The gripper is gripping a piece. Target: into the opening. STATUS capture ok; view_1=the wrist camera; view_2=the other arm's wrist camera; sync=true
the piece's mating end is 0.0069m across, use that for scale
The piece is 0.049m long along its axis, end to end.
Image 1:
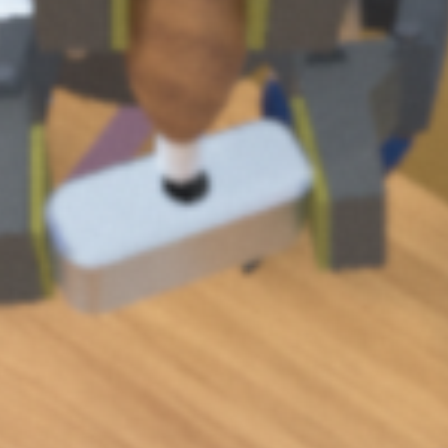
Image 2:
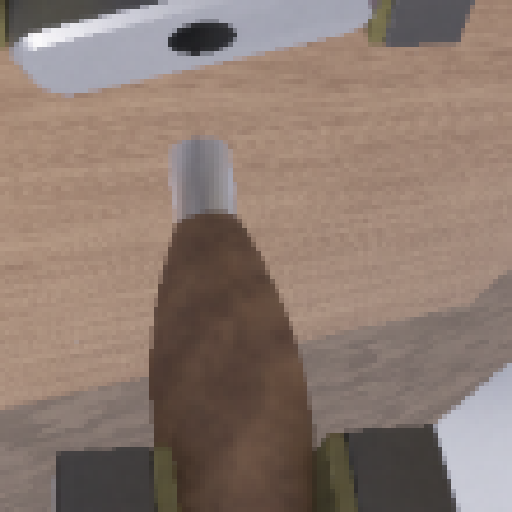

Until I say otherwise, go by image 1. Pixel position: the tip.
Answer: (179, 161)
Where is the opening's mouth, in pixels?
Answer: (185, 183)
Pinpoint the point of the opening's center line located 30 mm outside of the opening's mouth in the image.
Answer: (192, 59)
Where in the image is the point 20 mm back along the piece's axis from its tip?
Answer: (183, 74)
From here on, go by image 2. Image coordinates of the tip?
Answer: (197, 149)
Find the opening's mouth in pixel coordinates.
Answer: (201, 38)
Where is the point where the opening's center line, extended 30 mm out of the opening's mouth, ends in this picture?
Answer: (235, 295)
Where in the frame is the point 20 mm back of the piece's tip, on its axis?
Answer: (219, 325)
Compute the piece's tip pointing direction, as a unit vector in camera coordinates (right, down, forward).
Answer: [-0.08, -0.87, 0.49]
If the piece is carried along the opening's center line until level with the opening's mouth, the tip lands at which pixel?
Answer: (186, 56)
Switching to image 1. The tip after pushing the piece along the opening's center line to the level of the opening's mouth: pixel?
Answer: (177, 206)
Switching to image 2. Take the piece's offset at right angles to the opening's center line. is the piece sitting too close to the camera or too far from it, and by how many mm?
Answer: too far from the camera, 3.9 mm
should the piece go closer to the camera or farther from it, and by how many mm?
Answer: closer to the camera, 3.9 mm
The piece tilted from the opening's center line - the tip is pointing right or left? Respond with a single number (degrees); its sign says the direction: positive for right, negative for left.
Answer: 0
